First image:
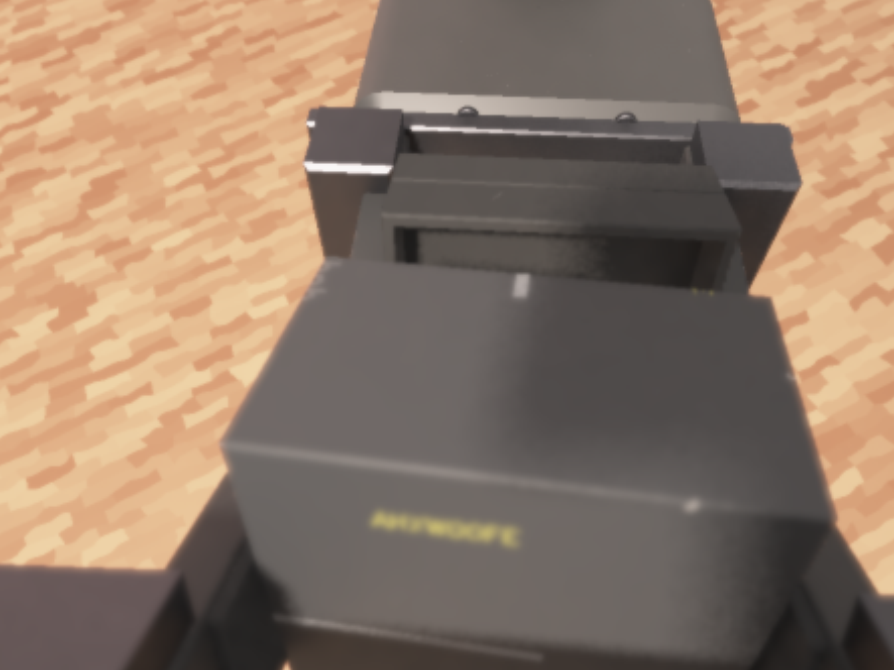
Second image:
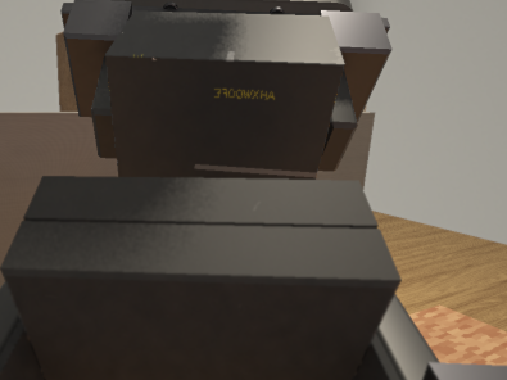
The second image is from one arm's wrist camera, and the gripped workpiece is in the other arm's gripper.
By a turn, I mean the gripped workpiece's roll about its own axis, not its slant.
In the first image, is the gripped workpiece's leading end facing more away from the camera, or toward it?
Away
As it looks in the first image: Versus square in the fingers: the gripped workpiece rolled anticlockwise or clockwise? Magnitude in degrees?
3° clockwise
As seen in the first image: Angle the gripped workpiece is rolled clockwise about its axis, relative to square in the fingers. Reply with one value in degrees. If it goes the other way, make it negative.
3
